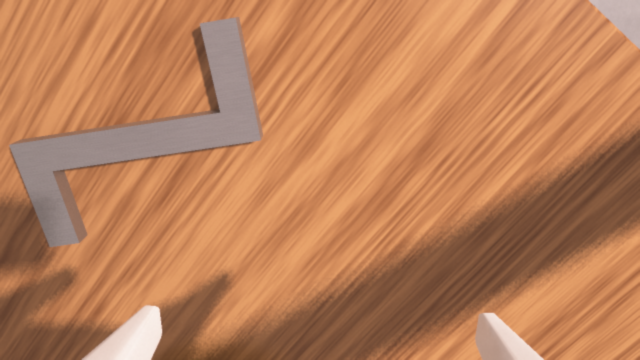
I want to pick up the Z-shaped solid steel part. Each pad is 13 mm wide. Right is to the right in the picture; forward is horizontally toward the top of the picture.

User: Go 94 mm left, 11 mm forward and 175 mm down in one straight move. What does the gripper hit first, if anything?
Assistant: The Z-shaped solid steel part
